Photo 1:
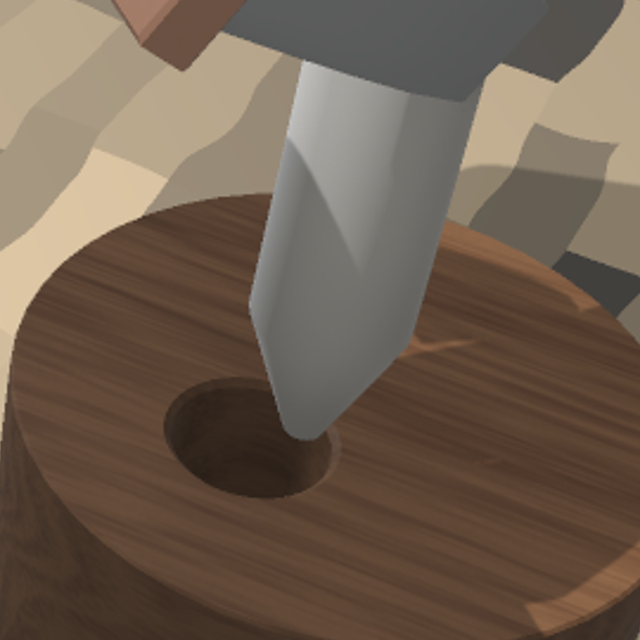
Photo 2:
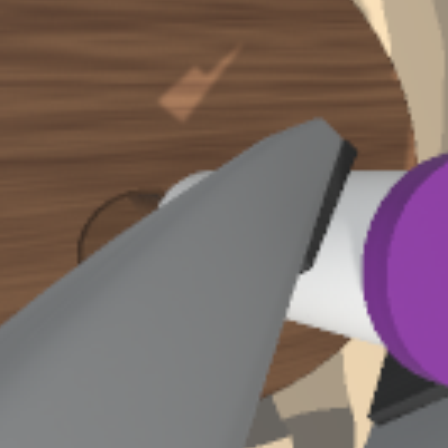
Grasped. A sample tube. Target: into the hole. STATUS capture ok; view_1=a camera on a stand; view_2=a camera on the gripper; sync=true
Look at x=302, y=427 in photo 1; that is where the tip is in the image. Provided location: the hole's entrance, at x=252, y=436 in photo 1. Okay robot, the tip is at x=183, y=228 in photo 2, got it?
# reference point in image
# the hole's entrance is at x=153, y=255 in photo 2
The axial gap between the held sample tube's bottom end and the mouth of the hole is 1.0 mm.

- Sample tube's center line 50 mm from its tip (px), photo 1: x=380, y=120
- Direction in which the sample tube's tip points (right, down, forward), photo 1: [-0.07, 0.77, 0.64]
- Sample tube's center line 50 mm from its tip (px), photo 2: x=301, y=245
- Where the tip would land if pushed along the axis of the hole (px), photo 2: x=182, y=228
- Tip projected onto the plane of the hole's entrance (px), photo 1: x=301, y=432
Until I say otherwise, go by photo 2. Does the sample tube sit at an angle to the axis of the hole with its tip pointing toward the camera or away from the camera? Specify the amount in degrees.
Away, 1°
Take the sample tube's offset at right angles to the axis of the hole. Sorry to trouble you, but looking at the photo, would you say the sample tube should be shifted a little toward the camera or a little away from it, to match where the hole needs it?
toward
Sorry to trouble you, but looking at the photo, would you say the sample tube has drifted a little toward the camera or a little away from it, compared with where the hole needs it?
away
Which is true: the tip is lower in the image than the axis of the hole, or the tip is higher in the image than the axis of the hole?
Higher
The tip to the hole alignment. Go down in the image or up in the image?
Down
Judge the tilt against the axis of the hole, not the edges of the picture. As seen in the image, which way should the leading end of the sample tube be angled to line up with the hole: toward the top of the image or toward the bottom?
top
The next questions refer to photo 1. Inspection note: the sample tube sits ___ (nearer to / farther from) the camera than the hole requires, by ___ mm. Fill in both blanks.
Farther from, 3.0 mm
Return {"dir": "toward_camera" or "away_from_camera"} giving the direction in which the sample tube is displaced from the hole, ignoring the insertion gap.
{"dir": "away_from_camera"}
